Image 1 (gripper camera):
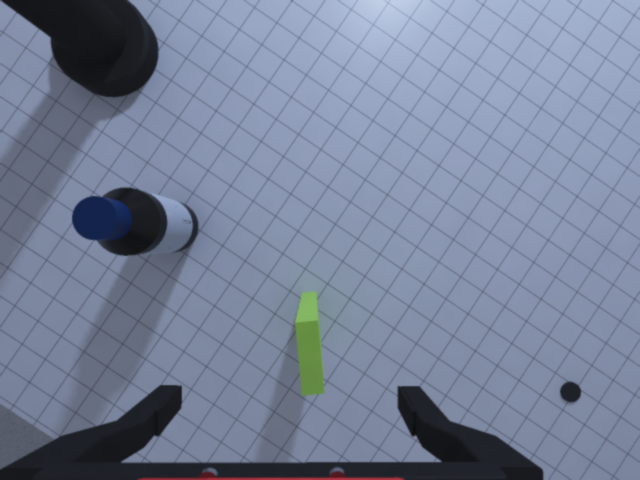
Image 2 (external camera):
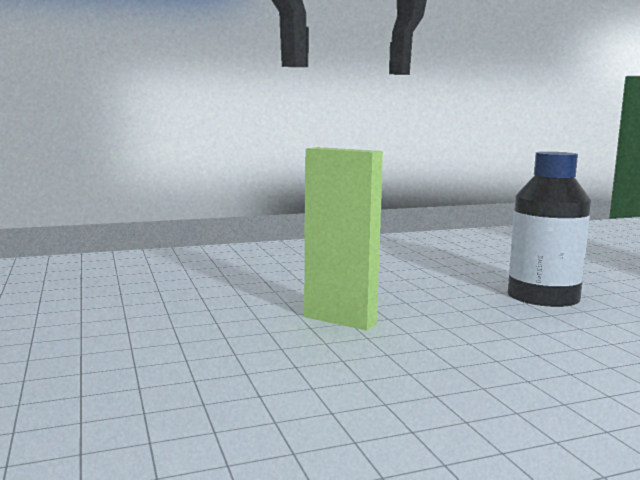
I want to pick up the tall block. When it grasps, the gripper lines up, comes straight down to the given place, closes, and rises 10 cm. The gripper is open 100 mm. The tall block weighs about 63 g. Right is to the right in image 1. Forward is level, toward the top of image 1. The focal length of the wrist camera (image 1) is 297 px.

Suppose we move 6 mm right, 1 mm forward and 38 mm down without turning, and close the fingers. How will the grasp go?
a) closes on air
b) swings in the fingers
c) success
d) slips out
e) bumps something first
a
